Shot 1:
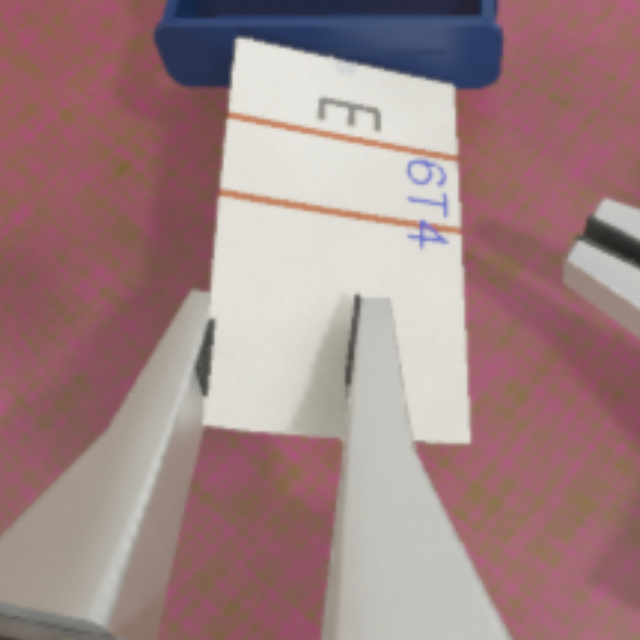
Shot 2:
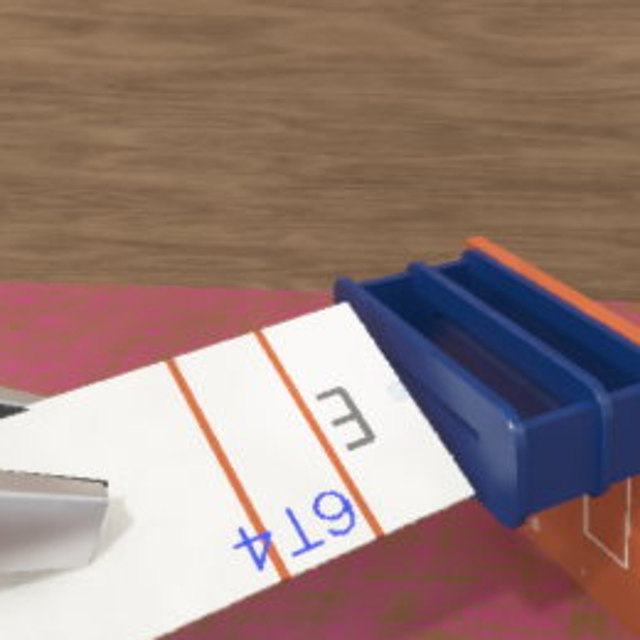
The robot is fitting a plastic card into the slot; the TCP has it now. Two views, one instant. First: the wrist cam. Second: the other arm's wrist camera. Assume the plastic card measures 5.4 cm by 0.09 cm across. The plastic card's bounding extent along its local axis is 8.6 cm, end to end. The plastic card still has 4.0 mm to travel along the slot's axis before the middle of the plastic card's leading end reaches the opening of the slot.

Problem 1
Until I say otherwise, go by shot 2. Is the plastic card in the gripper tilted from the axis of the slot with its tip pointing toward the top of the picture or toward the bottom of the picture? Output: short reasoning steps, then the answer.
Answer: Tip at [407, 393]
50 mm back along its center line: [161, 486]
If it were straight, that would be at [155, 466]
The difference has a component of 21.7 px toward the bottom of the picture
At about 5.56 px/mm, that's 21.7 / 5.56 = 3.9 mm
Its tail end leans asin(3.9 / 50) = 4° that way, so its tip points toward the top of the picture
So: Up
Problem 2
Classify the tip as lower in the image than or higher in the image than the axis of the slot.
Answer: Lower
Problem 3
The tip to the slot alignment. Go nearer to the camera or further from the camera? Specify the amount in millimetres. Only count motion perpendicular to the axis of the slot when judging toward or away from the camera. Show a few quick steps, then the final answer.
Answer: Shot 2: tip at [407, 393], slot at [414, 380]
Shot 1: tip at [348, 63], slot at [328, 51]
Let g be the gap along the axis, d the offset away from shot 2's camera, and s the offset downward in shot 2
s ≈ 2.1 mm
In shot 2 it looks 2.0 mm out along the axis: 0.93 g + 0.37 d = 2.0
In shot 1 it looks 5.0 mm across the axis (right is positive): -0.77 d + 0.64 s = 5.0
Solving: g = 4.0 mm, d = -4.7 mm
So: Further, 4.7 mm
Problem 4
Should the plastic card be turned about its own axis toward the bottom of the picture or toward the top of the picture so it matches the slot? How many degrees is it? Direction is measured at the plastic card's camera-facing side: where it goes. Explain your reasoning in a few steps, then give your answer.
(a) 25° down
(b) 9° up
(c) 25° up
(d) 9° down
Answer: Across its tip, its midline runs from [350, 307] to [471, 488]
Matched to the slot, that would run from [353, 347] to [472, 447]
So it's rolled about 25° toward the bottom of the picture
So: c
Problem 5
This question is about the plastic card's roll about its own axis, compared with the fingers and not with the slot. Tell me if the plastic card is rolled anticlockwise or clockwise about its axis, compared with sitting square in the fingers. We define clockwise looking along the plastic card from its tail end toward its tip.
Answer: Clockwise
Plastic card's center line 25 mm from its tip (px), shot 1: [346, 158]
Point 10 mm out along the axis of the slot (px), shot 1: [325, 85]
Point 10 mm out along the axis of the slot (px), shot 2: [370, 393]
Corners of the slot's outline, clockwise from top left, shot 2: [360, 329], [478, 432], [479, 442], [361, 338]
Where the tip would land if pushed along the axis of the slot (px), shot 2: [425, 387]
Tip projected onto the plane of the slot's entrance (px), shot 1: [350, 49]
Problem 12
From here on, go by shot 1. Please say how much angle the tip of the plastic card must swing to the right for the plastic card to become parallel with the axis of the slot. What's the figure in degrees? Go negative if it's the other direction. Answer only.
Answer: 2
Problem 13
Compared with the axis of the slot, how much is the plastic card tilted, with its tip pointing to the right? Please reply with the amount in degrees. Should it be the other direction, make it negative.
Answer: -2
